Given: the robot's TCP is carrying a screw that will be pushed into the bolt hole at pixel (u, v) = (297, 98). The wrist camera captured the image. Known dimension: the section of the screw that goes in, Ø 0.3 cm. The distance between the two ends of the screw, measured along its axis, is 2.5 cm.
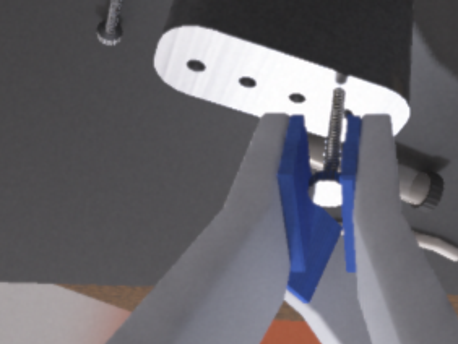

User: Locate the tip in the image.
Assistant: (339, 91)

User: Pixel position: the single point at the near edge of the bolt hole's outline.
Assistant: (297, 92)

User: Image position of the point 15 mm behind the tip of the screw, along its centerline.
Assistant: (332, 149)

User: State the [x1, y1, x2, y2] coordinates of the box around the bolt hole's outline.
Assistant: [287, 92, 306, 104]

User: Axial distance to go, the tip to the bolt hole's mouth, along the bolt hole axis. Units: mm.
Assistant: 1.1 mm

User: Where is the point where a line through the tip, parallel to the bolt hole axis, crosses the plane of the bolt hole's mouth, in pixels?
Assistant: (339, 87)

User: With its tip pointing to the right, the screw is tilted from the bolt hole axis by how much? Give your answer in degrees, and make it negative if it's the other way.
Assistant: 0

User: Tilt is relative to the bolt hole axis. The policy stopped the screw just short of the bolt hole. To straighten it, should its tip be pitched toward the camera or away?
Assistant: Its tip should be pitched toward the camera.

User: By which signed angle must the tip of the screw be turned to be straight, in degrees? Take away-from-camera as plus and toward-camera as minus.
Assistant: -6°

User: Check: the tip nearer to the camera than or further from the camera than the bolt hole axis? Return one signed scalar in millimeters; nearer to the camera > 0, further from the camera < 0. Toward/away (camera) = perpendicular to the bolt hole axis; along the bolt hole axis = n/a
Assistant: 5.5

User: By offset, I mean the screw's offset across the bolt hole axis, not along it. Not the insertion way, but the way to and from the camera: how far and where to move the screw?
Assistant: 5.5 mm farther from the camera
